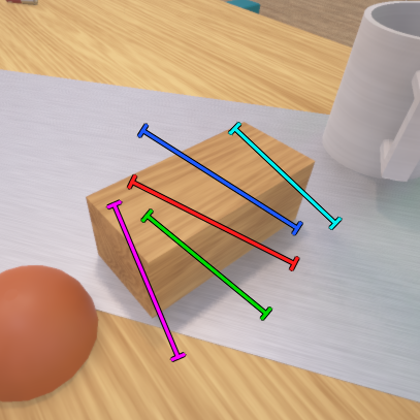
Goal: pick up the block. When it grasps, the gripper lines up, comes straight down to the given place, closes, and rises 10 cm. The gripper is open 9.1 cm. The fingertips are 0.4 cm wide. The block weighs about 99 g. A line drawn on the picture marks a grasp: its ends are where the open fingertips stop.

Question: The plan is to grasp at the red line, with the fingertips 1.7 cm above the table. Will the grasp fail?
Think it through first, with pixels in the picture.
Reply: Open fingertips: (132, 181) and (294, 263)
Way in: clear.
The fingers overlap it by 2.1 cm from their tips.
Width at the pads: 4.7 cm
Once gripped, the pads press on it about 15° from head-on.
Weight: about 99 g
Center of mass: (203, 209), 0.4 cm horizontally from the middle of where it's gripped
The pads can hold that.
Answer: No
